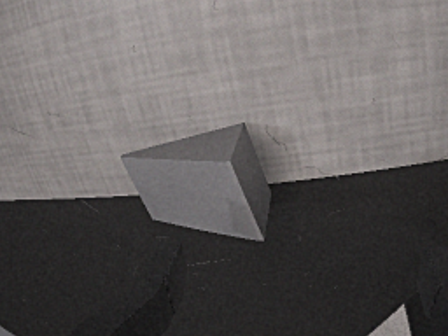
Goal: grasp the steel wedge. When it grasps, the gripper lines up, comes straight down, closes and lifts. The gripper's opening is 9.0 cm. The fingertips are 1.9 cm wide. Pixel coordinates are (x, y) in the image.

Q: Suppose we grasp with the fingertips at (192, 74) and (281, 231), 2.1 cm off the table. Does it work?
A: Yes.
